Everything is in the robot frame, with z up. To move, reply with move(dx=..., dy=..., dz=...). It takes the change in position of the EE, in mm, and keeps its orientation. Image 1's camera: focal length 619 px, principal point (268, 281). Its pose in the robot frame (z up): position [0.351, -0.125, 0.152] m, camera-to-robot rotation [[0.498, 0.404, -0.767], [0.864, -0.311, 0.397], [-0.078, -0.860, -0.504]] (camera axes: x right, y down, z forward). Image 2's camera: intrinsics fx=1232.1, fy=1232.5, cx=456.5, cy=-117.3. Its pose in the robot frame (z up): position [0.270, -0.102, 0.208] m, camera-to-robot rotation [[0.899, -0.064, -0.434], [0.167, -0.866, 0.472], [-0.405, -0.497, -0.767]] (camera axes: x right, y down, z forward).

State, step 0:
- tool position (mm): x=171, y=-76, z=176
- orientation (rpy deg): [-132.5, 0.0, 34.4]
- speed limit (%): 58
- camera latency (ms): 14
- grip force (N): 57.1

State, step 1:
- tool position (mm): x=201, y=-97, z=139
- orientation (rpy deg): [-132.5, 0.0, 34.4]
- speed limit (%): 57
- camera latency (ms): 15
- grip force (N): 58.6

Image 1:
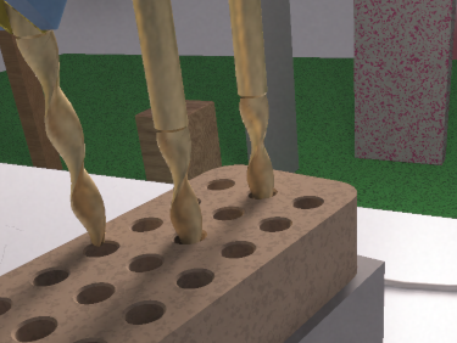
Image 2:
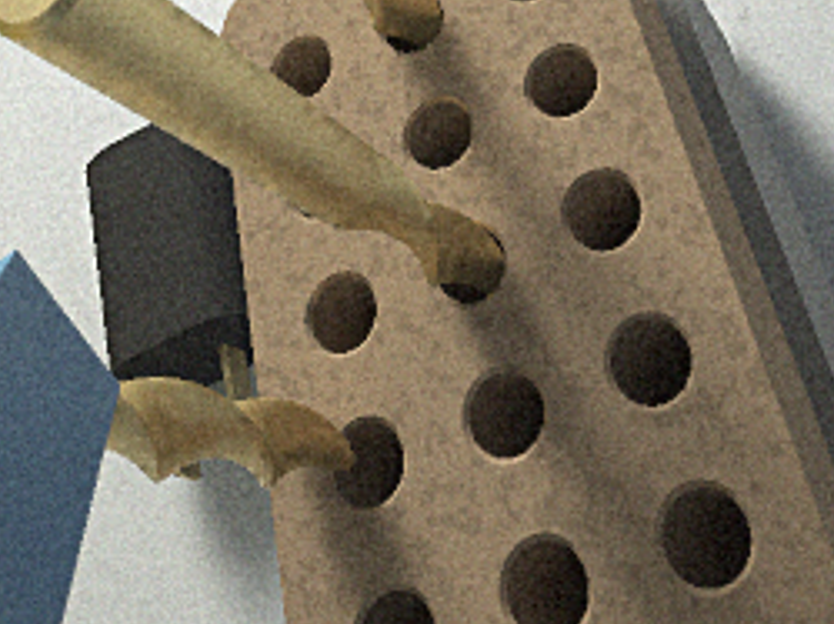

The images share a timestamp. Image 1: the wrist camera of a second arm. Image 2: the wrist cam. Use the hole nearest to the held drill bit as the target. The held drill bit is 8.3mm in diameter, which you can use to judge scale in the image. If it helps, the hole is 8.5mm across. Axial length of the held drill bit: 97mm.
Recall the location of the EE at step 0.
x=171, y=-76, z=176
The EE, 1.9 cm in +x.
move(dx=19, dy=0, dz=0)
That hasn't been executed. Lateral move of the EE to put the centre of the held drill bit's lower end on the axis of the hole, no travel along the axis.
move(dx=5, dy=-1, dz=0)
